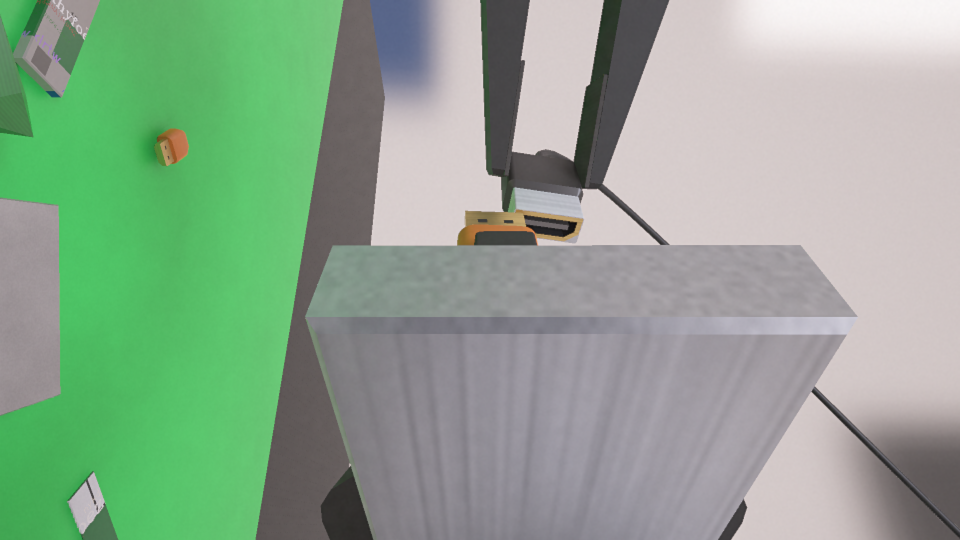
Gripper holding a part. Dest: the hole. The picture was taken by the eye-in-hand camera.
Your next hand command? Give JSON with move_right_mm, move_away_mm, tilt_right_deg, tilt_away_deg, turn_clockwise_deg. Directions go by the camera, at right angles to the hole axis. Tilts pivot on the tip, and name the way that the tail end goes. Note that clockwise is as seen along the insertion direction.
{"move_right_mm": 12.8, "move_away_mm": 4.2, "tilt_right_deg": -4, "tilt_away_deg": -1, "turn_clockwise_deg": 4}
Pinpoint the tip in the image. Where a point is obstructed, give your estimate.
(493,218)
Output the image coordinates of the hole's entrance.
(546,226)
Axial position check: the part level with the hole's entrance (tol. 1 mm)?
yes
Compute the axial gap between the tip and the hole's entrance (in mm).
1 mm
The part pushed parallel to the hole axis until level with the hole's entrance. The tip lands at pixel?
(493,217)
